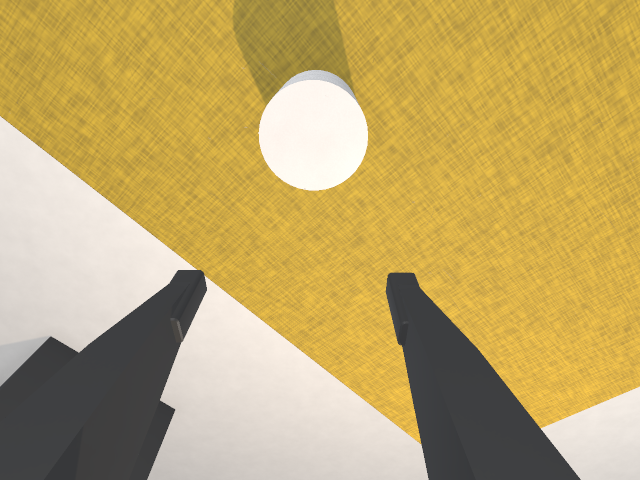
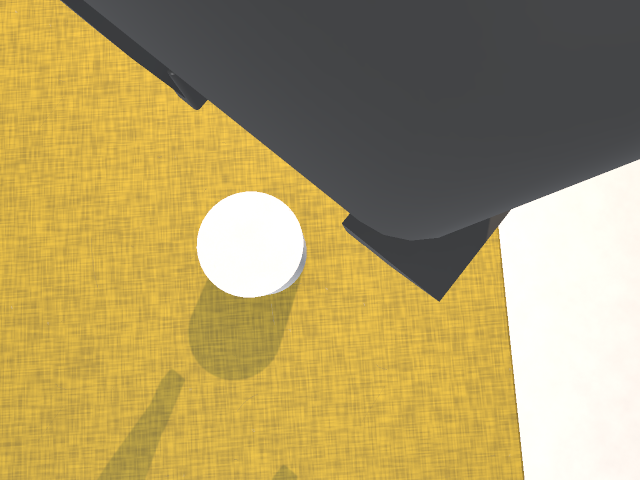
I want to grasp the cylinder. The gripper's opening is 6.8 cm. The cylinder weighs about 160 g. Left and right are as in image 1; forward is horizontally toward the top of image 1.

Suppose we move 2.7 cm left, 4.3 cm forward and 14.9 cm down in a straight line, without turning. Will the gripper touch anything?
Yes.
